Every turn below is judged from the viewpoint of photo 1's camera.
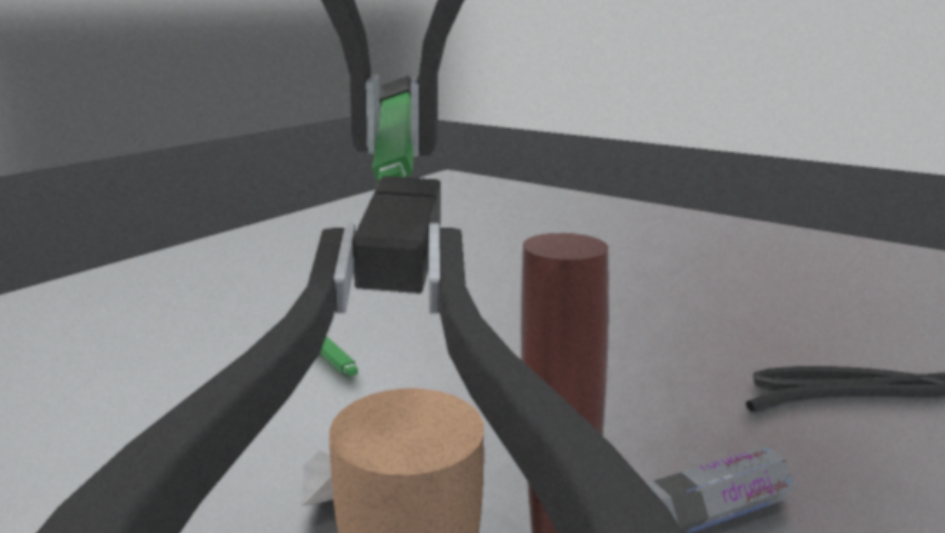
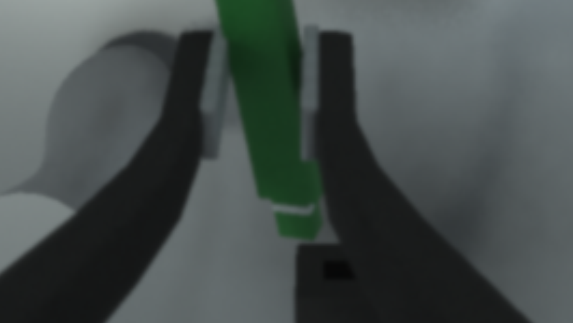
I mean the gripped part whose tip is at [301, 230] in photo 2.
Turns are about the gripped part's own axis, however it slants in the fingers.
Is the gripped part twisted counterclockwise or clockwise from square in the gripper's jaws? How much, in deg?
20° counterclockwise
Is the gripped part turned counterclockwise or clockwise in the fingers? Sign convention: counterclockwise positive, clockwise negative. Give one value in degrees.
20
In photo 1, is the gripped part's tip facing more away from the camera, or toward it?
Toward
